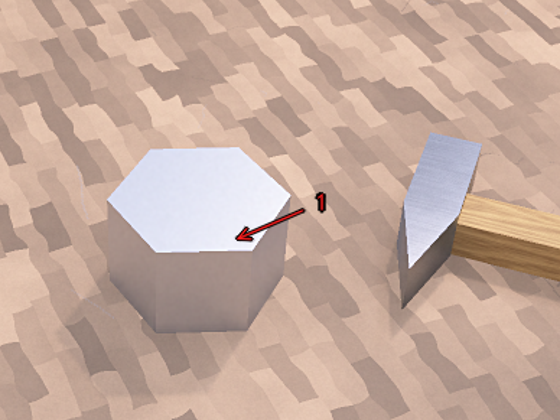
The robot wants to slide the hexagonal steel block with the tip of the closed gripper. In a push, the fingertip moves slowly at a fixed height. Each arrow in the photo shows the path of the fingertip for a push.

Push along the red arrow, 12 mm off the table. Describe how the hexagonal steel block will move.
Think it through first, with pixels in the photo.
The push goes from (302, 210) to (238, 238).
In the photo, it goes mostly left.
The center of mass is at (198, 238). Projected to the push's height, it's at (197, 256).
The push's line passes through the center of mass.
Pushing left, through the center of mass, slides it with almost no turn.
Answer: It slides along with almost no turn.
